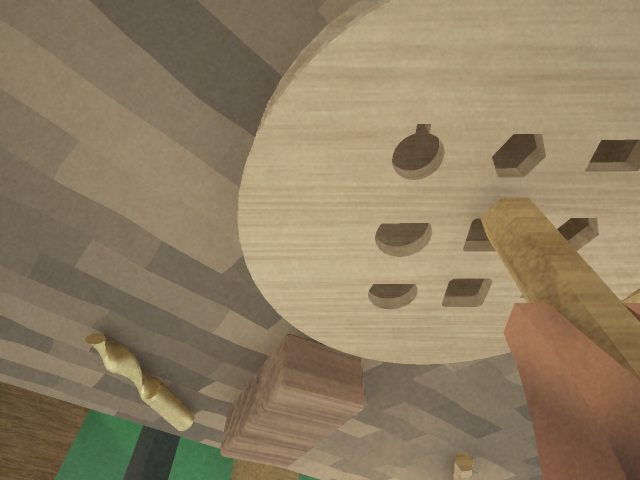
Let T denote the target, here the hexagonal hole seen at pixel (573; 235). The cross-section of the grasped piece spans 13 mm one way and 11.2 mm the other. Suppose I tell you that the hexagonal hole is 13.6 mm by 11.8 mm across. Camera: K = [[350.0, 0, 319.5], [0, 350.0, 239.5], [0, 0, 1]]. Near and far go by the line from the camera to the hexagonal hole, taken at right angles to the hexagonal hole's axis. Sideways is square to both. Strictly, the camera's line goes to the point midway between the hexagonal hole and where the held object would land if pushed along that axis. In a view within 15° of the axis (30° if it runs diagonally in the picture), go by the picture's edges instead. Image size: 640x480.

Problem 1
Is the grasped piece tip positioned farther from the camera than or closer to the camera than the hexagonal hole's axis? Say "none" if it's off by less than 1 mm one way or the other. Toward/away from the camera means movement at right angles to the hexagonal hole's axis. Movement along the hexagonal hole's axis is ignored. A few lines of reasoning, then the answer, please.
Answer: Tip at (506, 217), hexagonal hole at (573, 235)
Gap along the axis ≈ 5.8 mm
Pushed straight in, it lands at (497, 204)
Its miss has a component of 66.3 px closer to the camera
Scale that way ≈ 2.71 px/mm
Offset = 66.3 / 2.71 = 24.5 mm
=> Closer
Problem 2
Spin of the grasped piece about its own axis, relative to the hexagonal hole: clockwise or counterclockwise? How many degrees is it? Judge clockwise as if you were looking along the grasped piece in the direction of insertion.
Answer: Clockwise, 1 deg
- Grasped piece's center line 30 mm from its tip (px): (578, 315)
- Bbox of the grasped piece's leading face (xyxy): [481, 197, 533, 235]
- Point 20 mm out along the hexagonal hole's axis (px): (622, 289)
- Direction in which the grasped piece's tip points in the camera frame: [0.00, -0.62, 0.78]
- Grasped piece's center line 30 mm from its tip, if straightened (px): (576, 317)
